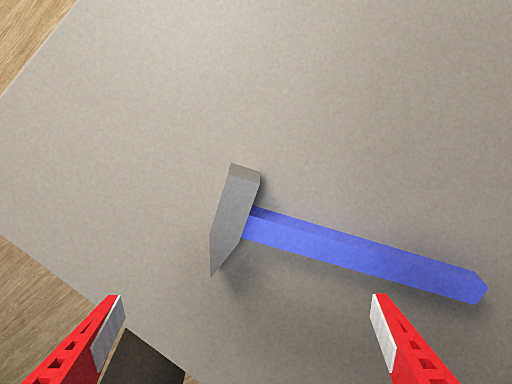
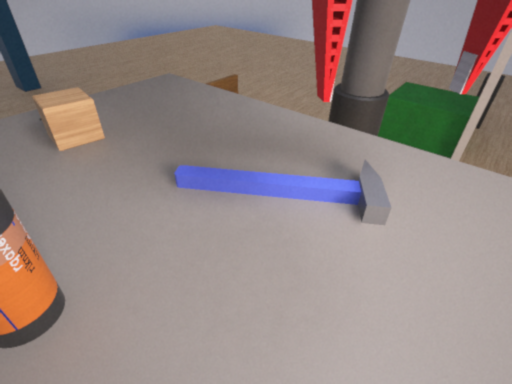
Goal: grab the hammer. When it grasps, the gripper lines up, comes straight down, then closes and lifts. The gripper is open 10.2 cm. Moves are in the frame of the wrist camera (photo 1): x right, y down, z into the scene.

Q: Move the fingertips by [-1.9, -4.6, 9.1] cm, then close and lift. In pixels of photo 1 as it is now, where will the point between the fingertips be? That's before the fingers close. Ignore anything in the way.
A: [221, 193]

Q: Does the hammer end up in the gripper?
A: Yes.

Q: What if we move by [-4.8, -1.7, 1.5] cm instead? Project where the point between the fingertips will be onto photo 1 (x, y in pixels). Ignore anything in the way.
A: [141, 257]

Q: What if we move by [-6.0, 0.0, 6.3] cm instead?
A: [145, 272]
